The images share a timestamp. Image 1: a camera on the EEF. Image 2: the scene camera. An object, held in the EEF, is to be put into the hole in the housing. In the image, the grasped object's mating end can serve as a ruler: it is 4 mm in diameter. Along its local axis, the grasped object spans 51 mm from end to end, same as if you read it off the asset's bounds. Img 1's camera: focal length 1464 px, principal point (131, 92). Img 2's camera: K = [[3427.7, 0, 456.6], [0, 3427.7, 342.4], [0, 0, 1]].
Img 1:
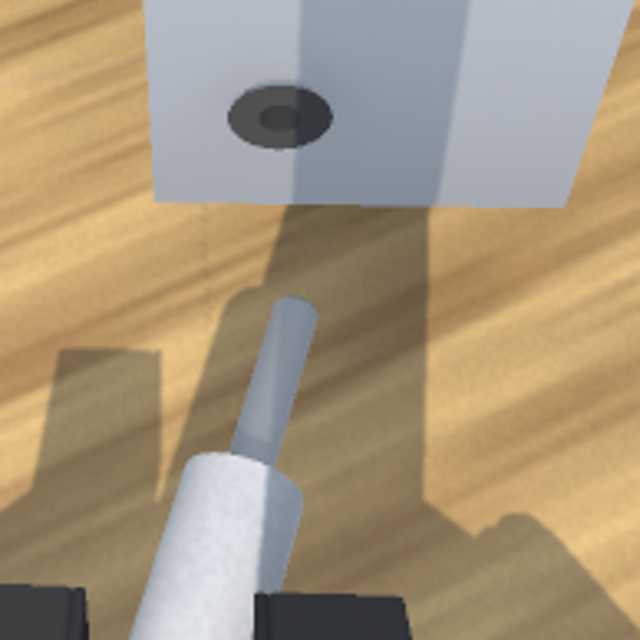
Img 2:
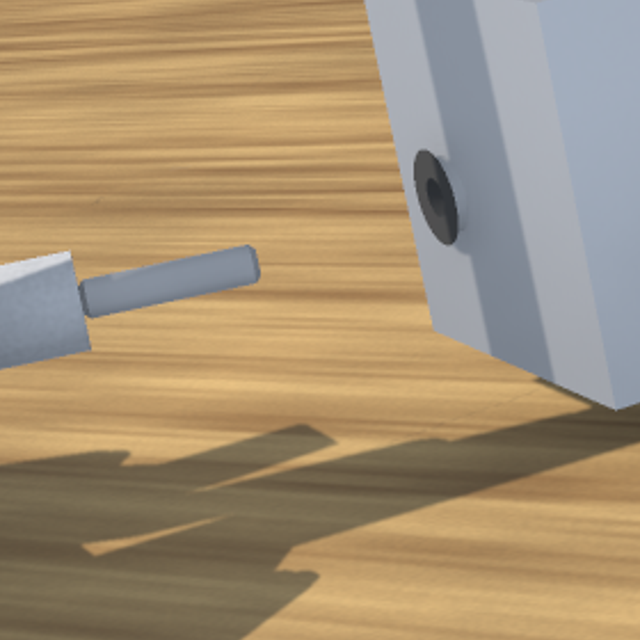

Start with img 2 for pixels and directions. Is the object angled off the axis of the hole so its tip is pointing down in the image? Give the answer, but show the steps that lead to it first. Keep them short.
Tip at (258, 262)
20 mm back along its center line: (60, 304)
If it were straight, that would be at (71, 319)
The difference has a component of 17.2 px up in the image
At about 10.16 px/mm, that's 17.2 / 10.16 = 1.7 mm
Its back end leans asin(1.7 / 20) = 5° that way, so its tip points down in the image
So: yes
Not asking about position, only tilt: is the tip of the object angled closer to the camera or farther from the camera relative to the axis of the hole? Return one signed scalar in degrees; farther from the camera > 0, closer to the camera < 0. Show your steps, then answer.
If it were straight, the object would be seen about 73° from end-on
It's seen about 87° from end-on
Its back end leans 87 - 73 = 14° farther from the camera, so its tip points closer to the camera
So: -14
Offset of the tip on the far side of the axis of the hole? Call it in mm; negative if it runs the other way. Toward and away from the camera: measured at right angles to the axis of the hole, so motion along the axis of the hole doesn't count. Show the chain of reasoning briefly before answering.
Img 2: tip at (258, 262), hole at (436, 197)
Img 1: tip at (297, 304), hole at (279, 118)
Let g be the gap along the axis, d the offset away from img 2's camera, and s the offset downward in img 2
s ≈ 1.1 mm
In img 2 it looks 18.9 mm out along the axis: 0.94 g + 0.35 d = 18.9
In img 1 it looks 1.2 mm across the axis (right is positive): -0.98 d + 0.2 s = 1.2
Solving: g = 20.5 mm, d = -1.0 mm
So: -1.0
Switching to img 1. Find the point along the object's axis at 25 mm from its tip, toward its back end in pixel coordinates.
(220, 564)
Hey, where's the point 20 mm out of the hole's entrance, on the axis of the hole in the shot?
(283, 294)
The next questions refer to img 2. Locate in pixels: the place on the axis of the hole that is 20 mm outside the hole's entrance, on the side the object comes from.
(257, 251)
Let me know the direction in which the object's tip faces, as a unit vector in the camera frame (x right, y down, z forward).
[0.97, -0.21, 0.10]
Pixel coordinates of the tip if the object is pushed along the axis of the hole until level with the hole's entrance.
(442, 206)
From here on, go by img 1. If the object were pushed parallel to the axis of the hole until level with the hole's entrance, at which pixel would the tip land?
(292, 123)
